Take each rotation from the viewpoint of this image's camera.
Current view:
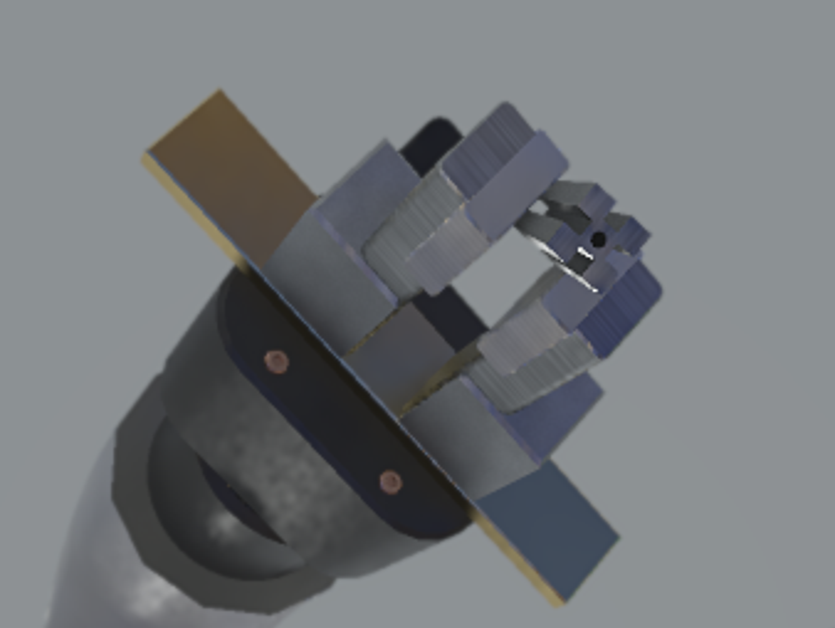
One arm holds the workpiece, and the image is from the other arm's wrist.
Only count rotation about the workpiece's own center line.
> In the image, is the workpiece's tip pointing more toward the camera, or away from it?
Toward
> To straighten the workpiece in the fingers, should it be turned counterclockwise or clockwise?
Clockwise
